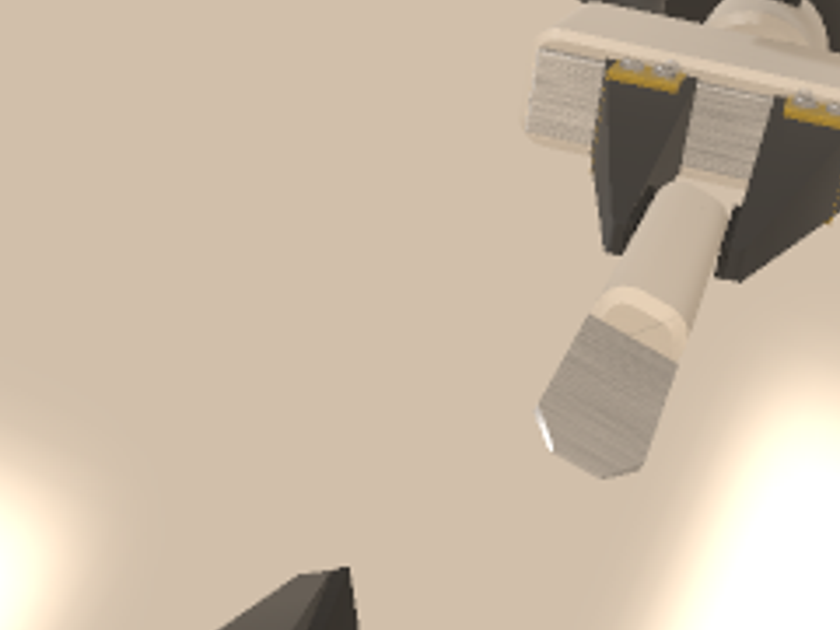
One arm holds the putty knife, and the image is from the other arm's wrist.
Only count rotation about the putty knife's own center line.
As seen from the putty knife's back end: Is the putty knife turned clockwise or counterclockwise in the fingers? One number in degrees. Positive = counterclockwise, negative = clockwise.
18
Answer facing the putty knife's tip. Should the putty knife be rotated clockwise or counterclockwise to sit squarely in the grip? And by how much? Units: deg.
counterclockwise, 18°
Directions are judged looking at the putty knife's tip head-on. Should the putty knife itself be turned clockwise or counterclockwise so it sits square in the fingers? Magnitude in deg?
counterclockwise, 18°
